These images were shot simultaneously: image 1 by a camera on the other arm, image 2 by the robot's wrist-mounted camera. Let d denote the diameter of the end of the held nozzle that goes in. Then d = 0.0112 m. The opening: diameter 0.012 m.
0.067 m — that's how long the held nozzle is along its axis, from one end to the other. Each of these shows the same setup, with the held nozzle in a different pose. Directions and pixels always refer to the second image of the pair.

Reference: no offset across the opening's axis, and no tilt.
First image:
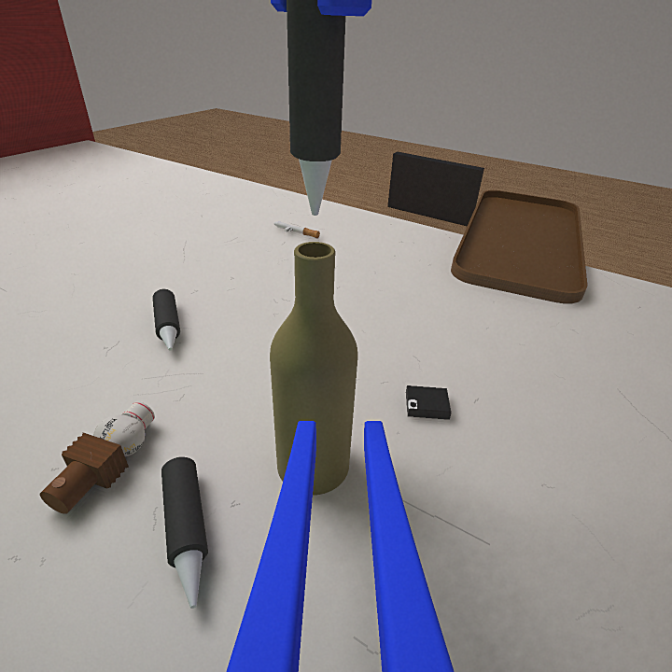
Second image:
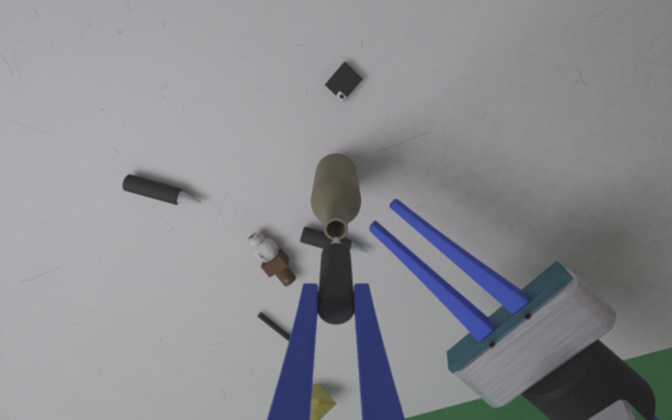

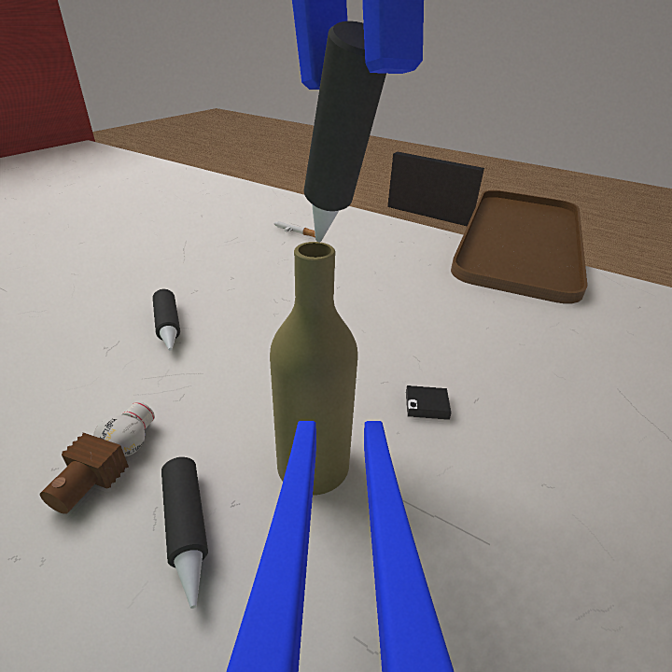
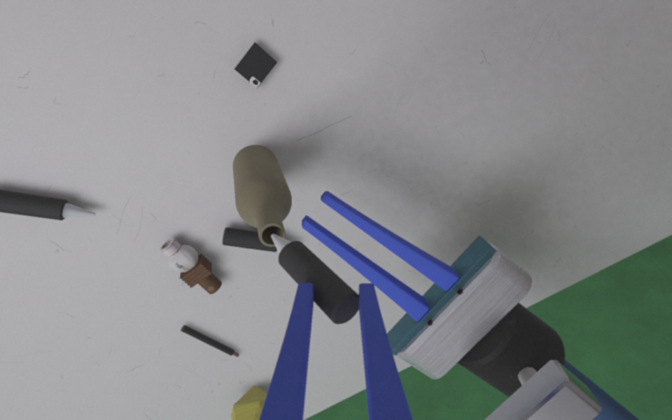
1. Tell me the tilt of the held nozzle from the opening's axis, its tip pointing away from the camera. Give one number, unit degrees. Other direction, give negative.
-8
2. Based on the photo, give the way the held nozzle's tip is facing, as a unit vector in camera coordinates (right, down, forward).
[-0.59, -0.42, 0.69]

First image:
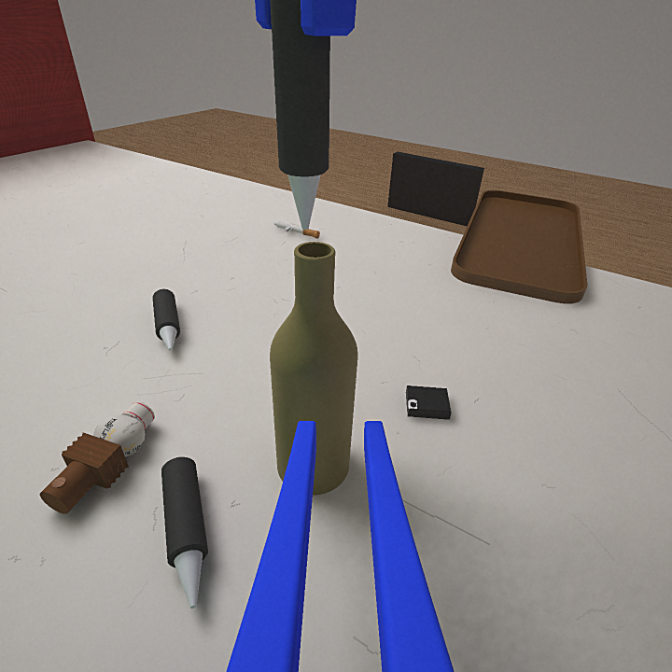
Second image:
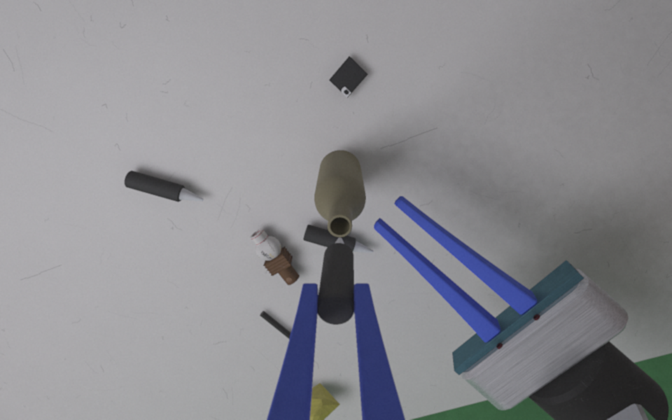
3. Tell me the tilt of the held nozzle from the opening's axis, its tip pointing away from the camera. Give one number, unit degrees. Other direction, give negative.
0
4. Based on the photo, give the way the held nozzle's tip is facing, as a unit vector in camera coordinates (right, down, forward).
[0.04, -0.37, 0.93]

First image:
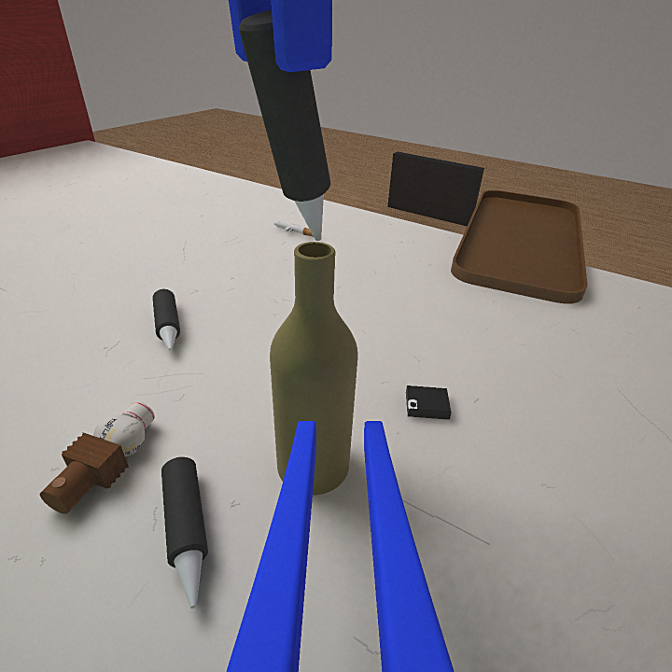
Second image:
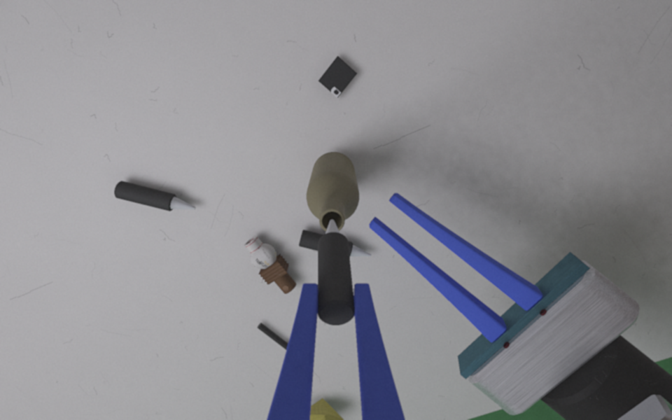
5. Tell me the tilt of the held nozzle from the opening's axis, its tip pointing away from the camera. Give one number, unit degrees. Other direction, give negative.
-15
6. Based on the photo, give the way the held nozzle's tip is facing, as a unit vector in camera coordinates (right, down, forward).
[-0.04, -0.56, 0.83]

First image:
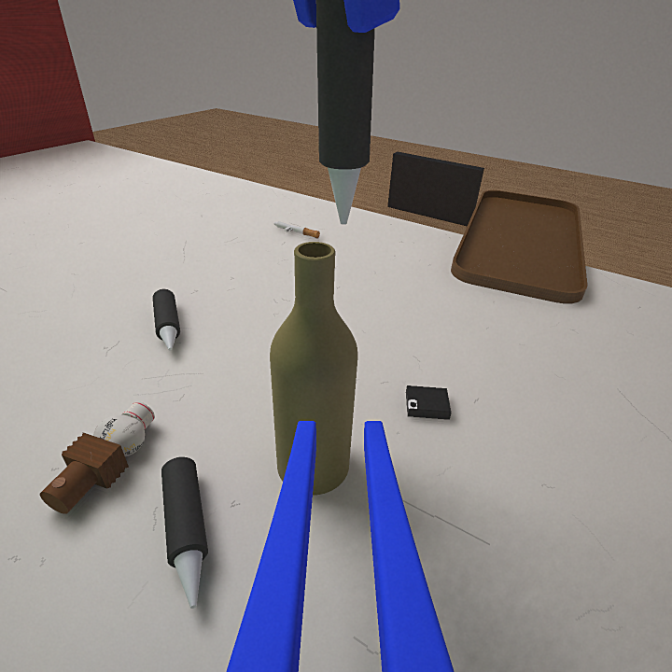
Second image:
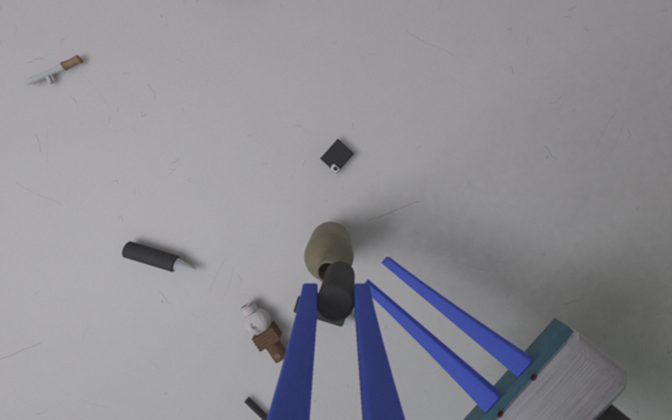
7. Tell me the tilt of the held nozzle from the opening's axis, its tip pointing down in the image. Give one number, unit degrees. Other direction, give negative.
0
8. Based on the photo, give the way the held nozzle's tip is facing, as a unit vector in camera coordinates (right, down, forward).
[0.06, -0.07, 1.00]
